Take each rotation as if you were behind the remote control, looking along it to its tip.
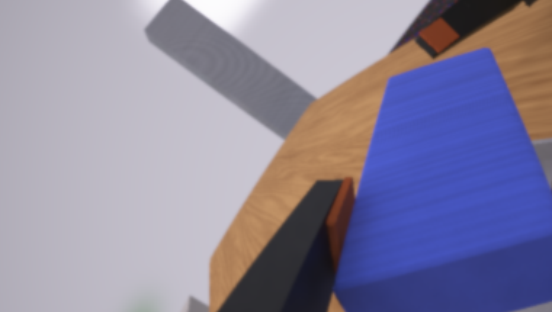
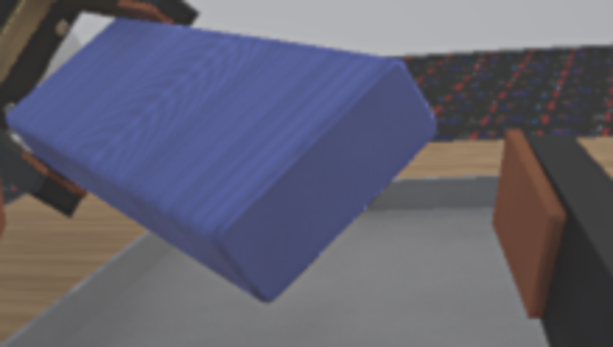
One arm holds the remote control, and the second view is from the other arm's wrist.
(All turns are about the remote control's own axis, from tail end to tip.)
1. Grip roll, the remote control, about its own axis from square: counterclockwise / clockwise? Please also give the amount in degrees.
Counterclockwise, 17°
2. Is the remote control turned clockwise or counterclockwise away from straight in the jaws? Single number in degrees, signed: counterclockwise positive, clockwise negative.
+17
